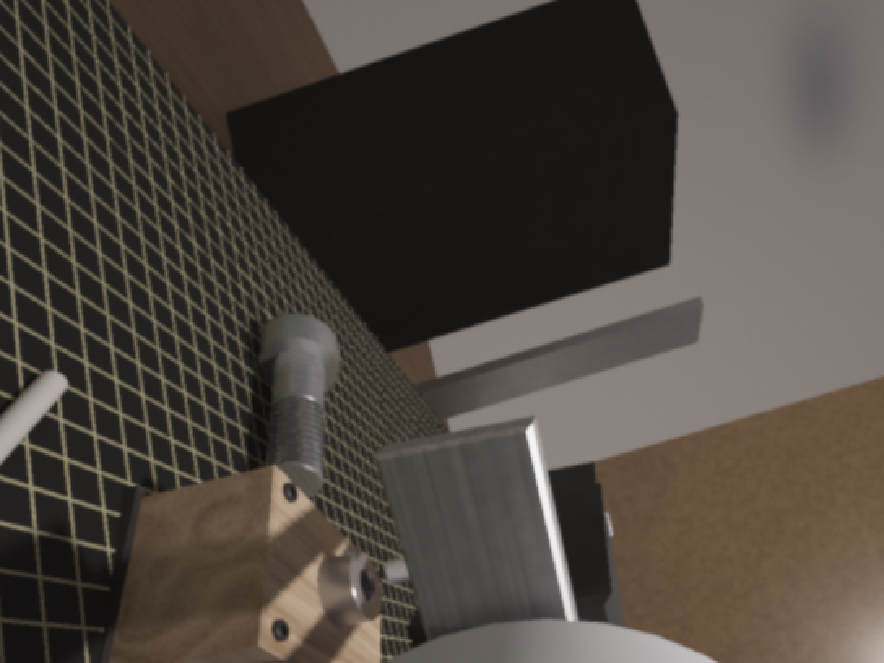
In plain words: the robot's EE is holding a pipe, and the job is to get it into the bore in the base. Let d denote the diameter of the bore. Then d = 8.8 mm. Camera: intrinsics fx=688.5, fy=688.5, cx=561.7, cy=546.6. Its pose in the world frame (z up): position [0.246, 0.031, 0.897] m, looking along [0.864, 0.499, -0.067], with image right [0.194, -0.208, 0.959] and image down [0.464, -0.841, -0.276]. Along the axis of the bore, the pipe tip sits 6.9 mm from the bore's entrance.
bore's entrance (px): [367, 585]
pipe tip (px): [390, 572]
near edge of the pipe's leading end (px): [386, 573]
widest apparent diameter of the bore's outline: 31 px
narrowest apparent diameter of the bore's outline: 12 px
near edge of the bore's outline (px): [361, 586]
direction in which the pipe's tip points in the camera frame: [-0.97, 0.21, 0.10]
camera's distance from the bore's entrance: 20.1 cm
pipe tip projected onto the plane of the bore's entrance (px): [367, 577]
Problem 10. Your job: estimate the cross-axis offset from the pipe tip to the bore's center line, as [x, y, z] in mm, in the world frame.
[0.2, -2.4, -0.2]
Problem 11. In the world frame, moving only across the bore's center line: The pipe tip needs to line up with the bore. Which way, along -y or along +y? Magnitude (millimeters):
-y, 2.4 mm
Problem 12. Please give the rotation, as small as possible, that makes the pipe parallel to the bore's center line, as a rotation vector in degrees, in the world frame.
[0, 0, 0]
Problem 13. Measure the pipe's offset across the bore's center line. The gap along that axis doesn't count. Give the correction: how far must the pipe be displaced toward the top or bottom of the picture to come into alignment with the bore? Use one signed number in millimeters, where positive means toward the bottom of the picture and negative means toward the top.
+2.1 mm
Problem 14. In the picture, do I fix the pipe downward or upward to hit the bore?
Fix it downward in the picture.
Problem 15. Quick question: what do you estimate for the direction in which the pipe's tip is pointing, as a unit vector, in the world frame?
[0.00, 0.07, -1.00]
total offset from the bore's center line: 2.4 mm
